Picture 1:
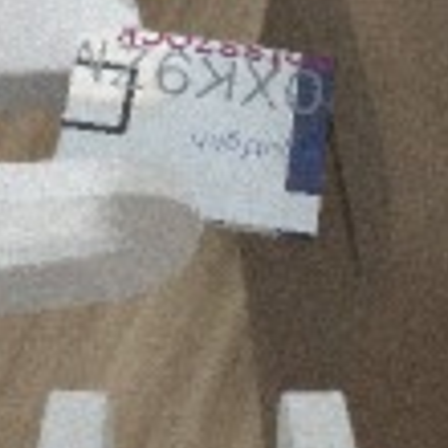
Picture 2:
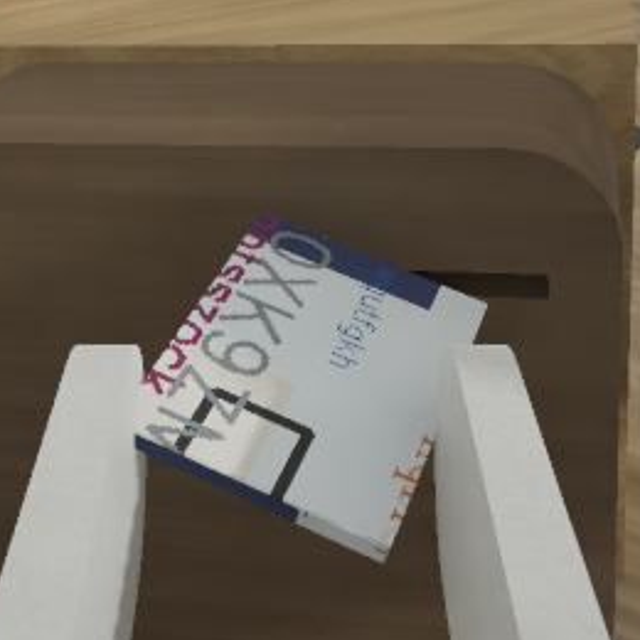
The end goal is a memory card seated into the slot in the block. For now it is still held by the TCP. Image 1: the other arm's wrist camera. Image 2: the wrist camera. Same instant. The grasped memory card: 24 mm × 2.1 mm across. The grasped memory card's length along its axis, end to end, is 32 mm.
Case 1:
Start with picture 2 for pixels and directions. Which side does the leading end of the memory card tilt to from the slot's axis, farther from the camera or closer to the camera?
Closer
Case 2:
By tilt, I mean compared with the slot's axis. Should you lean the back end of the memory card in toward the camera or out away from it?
toward
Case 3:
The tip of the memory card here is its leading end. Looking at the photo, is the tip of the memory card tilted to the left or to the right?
To the right.
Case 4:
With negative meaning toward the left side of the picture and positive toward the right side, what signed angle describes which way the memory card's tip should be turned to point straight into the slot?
-10°
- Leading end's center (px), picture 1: x=326, y=147
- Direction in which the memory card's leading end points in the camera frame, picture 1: [0.99, 0.14, -0.02]
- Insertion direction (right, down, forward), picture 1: [0.99, 0.04, 0.16]
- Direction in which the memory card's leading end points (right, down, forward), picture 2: [0.36, -0.44, 0.82]
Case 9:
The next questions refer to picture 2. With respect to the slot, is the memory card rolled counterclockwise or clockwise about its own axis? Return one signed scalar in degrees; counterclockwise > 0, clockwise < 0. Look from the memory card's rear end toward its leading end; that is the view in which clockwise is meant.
-18
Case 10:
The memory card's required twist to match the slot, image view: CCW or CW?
CCW
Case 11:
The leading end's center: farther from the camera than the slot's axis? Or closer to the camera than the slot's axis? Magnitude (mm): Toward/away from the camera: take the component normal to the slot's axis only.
3 mm closer
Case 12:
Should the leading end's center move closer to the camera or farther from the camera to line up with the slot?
Farther
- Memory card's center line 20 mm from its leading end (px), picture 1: x=163, y=123
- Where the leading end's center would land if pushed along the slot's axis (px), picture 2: x=374, y=251
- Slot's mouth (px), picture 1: x=343, y=197
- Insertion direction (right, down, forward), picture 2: [0.17, -0.40, 0.90]
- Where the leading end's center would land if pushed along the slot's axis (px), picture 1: x=343, y=147
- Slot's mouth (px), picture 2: x=423, y=283
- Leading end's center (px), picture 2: x=371, y=263
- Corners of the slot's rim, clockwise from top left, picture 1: x=331, y=116, x=362, y=270, x=356, y=285, x=326, y=131
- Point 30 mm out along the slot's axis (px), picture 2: x=391, y=488
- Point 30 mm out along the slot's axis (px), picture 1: x=95, y=188
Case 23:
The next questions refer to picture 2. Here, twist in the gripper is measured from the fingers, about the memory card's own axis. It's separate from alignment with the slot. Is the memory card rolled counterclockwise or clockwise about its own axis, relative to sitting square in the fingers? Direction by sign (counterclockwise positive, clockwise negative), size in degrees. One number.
-12
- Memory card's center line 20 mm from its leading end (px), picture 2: x=300, y=394
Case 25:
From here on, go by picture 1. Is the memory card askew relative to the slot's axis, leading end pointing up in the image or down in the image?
Down
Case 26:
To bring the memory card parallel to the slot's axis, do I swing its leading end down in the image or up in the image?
Up
